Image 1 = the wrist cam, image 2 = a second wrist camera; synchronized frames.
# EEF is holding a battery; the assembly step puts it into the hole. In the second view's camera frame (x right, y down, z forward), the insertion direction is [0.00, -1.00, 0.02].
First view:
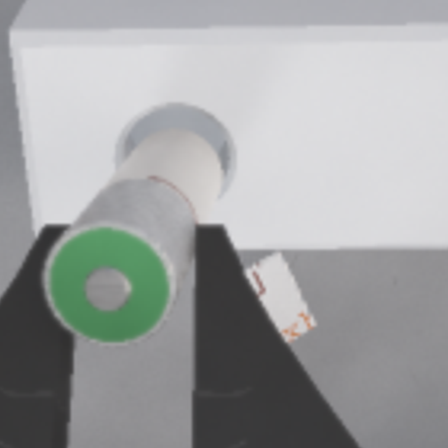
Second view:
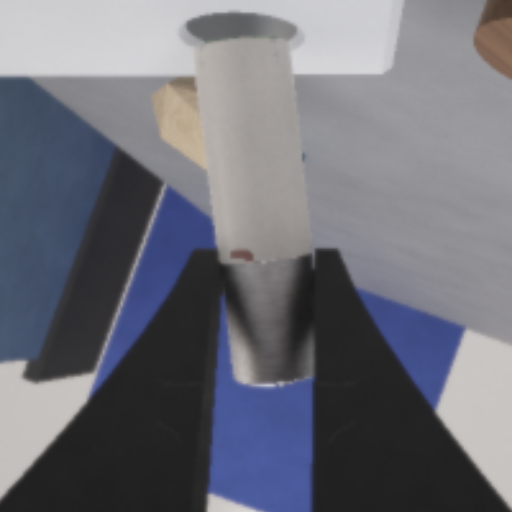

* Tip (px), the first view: (175, 174)
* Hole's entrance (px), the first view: (175, 160)
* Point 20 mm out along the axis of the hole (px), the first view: (170, 222)
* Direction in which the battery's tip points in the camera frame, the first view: [0.10, -0.35, 0.93]
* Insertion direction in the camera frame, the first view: [0.00, -0.54, 0.84]
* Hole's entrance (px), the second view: (242, 36)
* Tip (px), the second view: (240, 43)
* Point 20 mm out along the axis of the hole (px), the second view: (241, 171)
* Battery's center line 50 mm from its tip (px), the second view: (279, 373)
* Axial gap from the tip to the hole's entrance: 1.6 mm
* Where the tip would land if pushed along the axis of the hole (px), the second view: (240, 32)
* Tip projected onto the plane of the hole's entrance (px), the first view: (175, 170)
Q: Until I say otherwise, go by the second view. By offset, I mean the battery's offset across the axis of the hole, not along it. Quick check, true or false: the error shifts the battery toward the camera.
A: True
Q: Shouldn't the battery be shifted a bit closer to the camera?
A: No
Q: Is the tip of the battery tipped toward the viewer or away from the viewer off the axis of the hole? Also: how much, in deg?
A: Toward, 11°
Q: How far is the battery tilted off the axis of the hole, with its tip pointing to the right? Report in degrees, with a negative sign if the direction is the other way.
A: -7
